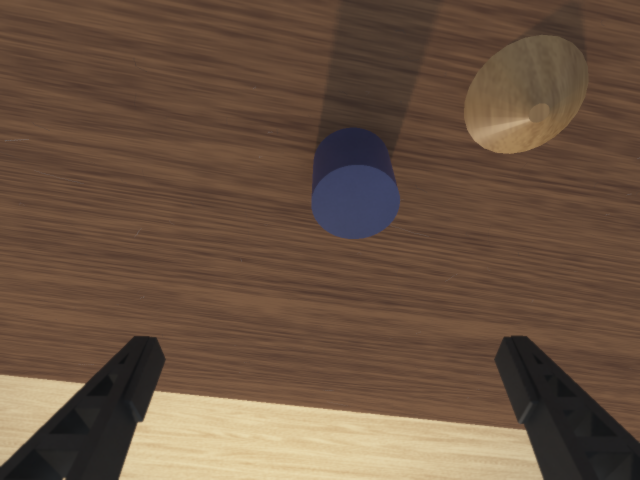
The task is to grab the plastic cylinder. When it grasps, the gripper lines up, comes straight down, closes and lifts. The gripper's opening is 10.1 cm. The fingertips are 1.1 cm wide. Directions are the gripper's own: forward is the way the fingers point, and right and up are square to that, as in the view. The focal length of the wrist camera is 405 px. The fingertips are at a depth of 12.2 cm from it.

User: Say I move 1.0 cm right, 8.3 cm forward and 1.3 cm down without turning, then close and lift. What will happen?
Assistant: It slips out as the fingers close.

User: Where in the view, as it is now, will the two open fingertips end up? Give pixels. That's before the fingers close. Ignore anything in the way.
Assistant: (243, 222) and (454, 220)

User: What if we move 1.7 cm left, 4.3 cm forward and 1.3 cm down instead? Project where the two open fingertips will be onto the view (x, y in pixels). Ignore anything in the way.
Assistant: (163, 278) and (412, 277)

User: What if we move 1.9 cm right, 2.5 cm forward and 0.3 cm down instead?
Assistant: (240, 293) and (528, 292)

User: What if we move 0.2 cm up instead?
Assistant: (160, 344) and (499, 344)

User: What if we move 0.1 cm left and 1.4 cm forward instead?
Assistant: (172, 312) and (480, 312)

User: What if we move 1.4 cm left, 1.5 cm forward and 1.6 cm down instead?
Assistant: (148, 340) and (432, 340)

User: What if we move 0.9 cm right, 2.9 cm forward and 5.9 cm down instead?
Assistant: (236, 374) and (462, 375)

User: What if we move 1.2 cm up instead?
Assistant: (151, 322) and (508, 322)
